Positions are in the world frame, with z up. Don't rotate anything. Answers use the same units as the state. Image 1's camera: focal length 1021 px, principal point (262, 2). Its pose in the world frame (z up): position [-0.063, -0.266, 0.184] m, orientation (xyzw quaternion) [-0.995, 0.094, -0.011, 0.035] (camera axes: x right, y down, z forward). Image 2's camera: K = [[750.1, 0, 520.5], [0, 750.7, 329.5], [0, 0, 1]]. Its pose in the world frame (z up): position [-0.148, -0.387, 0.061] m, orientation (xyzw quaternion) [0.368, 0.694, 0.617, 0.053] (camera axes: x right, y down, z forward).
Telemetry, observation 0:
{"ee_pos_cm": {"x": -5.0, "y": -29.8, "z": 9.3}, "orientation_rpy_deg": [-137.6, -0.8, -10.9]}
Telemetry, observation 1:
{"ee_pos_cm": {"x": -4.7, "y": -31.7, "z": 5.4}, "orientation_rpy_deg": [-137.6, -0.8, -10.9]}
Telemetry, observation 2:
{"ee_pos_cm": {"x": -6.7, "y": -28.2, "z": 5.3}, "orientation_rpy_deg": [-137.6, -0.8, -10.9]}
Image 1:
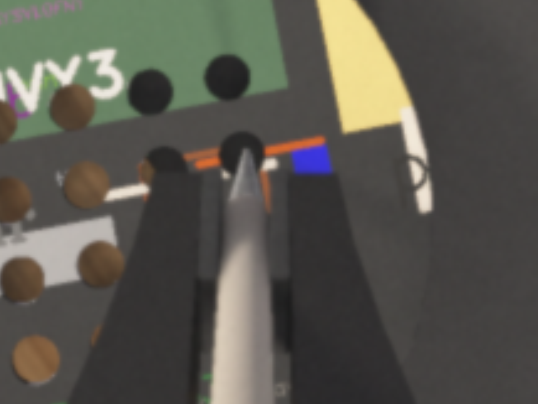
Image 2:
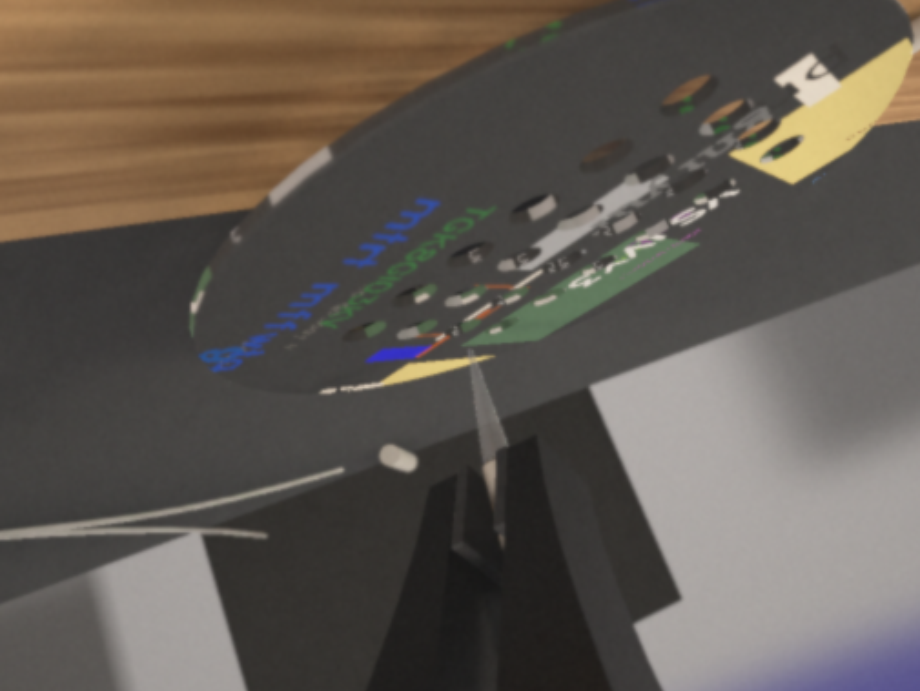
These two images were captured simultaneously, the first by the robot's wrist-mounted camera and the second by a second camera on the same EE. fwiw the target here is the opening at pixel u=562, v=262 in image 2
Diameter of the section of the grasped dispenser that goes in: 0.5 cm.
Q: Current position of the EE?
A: {"x": -6.7, "y": -28.2, "z": 5.3}

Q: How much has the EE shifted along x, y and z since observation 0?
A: {"x": -1.7, "y": 1.6, "z": -4.0}

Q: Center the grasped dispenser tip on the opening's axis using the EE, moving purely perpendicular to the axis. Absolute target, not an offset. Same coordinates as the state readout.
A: {"x": -9.3, "y": -28.3, "z": 5.3}
